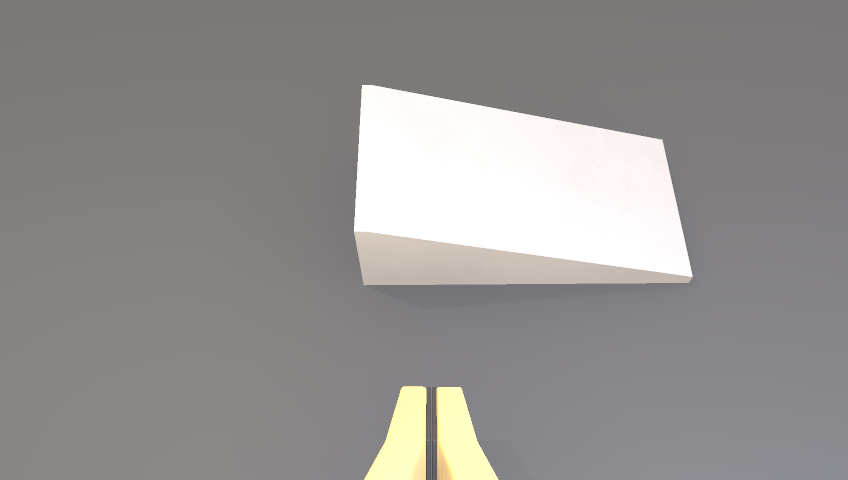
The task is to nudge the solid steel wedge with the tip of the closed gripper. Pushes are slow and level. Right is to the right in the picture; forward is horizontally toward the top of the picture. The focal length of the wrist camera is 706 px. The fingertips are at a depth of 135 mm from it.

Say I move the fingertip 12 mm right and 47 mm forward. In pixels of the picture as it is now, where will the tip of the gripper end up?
(483, 222)

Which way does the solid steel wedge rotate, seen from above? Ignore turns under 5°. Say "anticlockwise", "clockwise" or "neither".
neither

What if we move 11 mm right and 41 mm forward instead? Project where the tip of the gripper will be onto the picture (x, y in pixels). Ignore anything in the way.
(479, 244)
